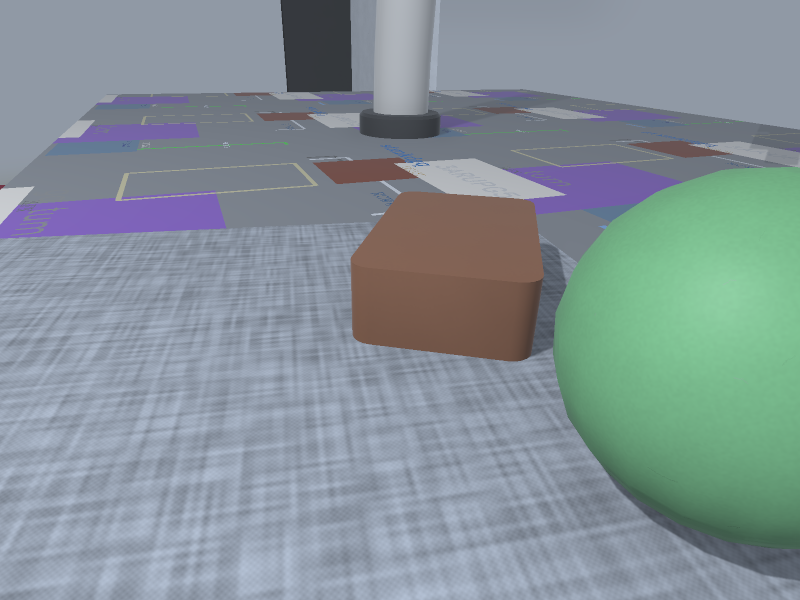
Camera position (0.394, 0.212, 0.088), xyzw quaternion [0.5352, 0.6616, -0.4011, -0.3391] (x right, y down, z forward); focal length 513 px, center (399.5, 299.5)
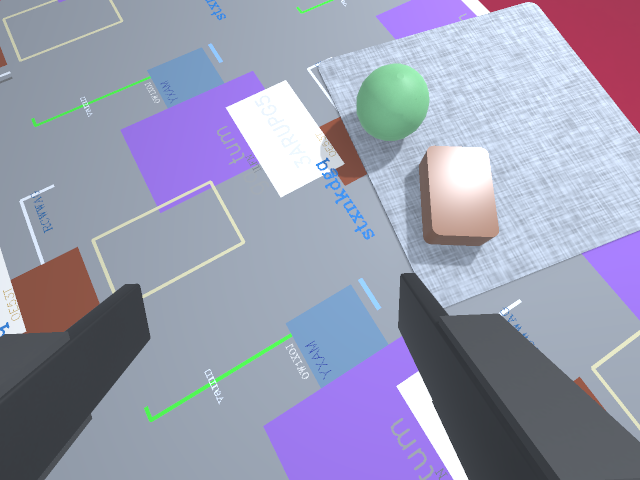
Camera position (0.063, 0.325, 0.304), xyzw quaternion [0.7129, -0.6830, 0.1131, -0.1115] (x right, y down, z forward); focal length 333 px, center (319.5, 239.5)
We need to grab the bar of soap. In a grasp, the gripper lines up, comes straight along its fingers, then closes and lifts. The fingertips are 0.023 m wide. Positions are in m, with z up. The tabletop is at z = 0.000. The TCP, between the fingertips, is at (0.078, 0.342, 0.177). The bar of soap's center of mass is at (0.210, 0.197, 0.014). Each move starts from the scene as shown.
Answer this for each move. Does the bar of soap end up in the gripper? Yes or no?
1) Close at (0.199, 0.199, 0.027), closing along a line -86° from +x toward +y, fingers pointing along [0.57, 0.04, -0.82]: Yes
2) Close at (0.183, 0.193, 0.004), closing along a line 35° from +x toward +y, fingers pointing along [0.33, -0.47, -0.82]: No
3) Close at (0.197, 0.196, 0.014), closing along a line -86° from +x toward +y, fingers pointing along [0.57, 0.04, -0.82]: Yes
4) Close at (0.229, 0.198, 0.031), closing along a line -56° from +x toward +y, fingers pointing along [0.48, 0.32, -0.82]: No
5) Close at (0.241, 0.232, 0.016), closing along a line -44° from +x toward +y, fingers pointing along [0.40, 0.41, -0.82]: No
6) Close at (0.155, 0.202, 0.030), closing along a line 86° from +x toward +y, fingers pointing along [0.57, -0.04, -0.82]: No
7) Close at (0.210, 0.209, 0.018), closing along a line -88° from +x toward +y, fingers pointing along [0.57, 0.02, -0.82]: Yes
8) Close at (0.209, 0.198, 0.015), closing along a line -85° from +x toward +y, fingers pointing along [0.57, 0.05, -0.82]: Yes
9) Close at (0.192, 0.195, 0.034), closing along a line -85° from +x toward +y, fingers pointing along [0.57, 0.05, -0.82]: No
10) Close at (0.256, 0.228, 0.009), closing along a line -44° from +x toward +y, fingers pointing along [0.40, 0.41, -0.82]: No
